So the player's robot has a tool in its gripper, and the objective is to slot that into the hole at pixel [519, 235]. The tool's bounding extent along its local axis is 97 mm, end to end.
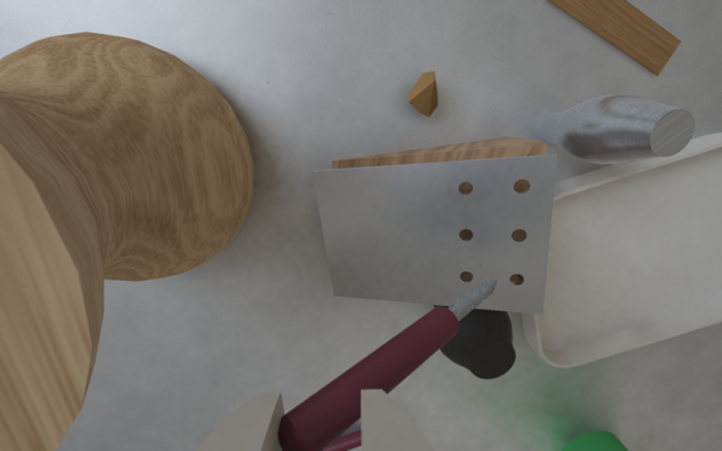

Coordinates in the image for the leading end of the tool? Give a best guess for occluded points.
(496, 280)
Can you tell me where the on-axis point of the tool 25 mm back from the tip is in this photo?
(465, 305)
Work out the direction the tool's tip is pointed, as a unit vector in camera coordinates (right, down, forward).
[0.72, -0.24, 0.65]
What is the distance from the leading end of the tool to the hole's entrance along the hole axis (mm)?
16.3
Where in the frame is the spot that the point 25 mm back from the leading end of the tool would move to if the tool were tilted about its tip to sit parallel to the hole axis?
(500, 318)
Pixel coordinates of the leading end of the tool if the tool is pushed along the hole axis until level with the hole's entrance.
(494, 261)
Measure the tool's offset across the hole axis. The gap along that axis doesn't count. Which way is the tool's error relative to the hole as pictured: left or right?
Left
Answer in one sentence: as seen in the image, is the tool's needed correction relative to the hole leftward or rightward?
Its needed correction is rightward.
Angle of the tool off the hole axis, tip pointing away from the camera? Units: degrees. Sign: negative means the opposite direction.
10.6
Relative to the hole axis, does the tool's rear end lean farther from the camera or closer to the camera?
Closer
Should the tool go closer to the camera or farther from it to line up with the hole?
Closer
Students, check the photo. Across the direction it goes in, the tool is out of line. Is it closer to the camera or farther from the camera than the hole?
Farther
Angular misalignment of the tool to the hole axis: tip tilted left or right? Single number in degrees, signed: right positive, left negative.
25.2
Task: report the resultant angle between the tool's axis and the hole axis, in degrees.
27.2
